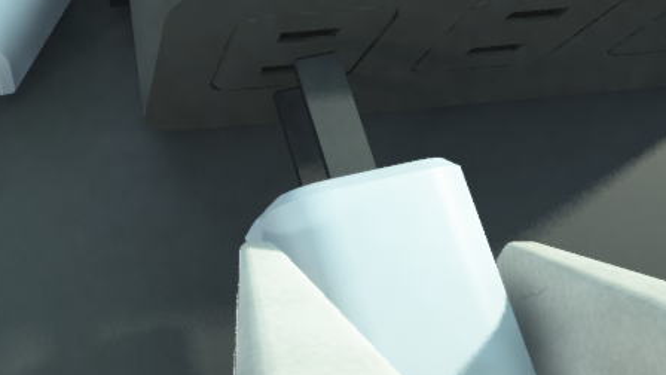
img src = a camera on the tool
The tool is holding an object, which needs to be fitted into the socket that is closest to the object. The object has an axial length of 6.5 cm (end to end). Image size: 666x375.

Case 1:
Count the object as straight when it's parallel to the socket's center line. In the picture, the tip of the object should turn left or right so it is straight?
right

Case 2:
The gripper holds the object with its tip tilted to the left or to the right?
The tip is tilted to the left.
